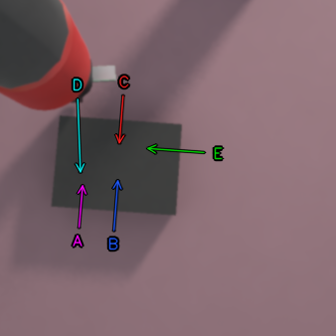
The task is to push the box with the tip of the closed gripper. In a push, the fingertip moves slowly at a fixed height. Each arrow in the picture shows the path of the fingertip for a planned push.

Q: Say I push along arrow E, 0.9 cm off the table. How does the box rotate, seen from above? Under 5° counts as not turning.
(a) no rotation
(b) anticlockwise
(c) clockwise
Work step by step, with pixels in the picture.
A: The push goes from (204, 152) to (147, 148).
In the picture, it goes mostly left.
The center of mass is at (118, 165).
The push's line passes above the center of mass.
Pushing left, above the center of mass, turns it counterclockwise.
Answer: b
